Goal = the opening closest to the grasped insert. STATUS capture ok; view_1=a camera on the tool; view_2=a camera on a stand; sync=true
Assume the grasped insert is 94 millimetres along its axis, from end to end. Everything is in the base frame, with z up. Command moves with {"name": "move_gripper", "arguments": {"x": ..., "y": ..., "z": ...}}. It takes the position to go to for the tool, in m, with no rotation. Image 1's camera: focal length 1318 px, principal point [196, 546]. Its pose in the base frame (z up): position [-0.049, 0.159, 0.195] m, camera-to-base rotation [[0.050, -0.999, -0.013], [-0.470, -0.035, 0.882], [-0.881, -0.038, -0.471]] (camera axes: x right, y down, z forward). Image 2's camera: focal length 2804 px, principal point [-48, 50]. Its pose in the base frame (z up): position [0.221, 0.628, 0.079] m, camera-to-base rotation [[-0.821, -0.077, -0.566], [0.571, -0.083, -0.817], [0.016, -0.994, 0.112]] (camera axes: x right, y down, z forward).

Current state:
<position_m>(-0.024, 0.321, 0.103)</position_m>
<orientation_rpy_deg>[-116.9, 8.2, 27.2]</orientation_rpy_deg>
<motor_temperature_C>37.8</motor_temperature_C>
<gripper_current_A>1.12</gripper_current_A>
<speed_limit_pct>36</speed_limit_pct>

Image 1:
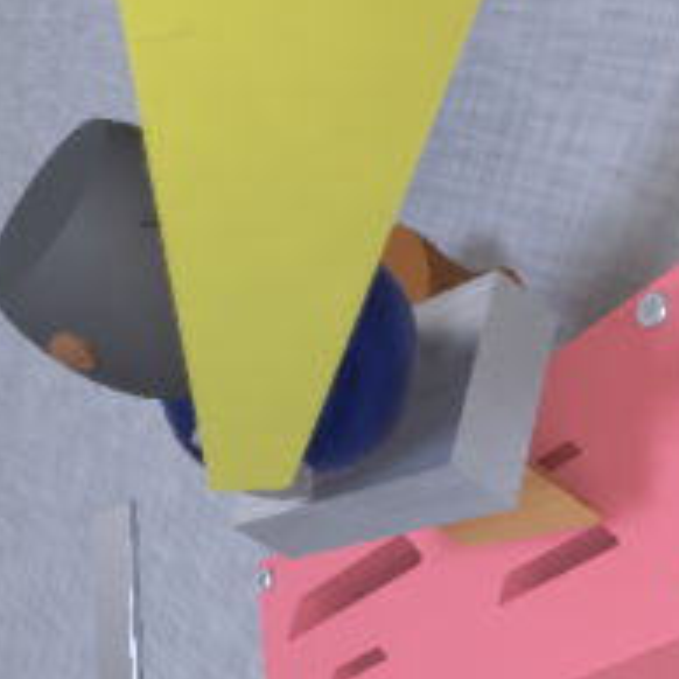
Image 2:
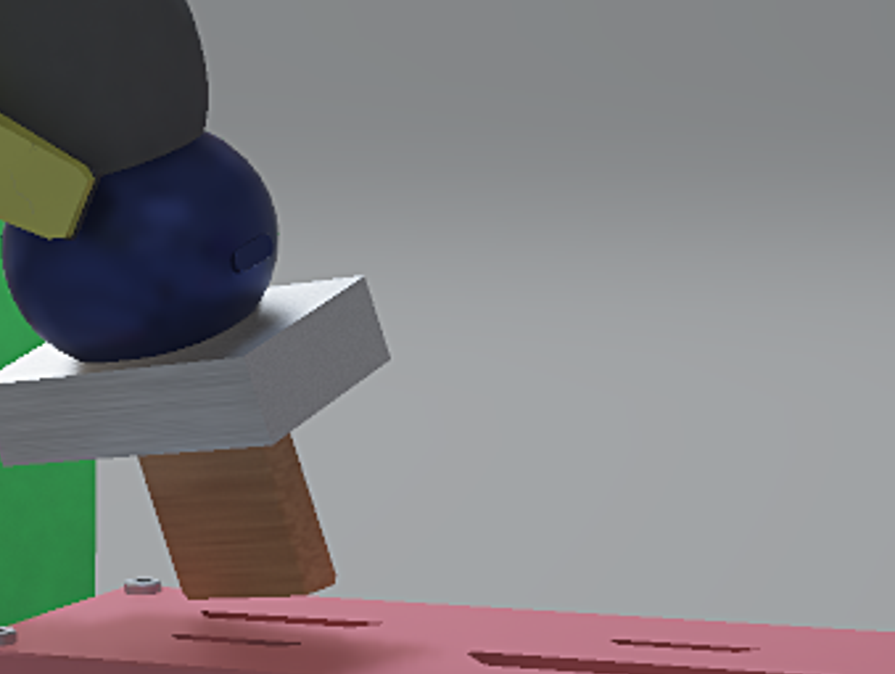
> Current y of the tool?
0.321

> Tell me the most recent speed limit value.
36%

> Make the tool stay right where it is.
{"name": "move_gripper", "arguments": {"x": -0.024, "y": 0.321, "z": 0.103}}
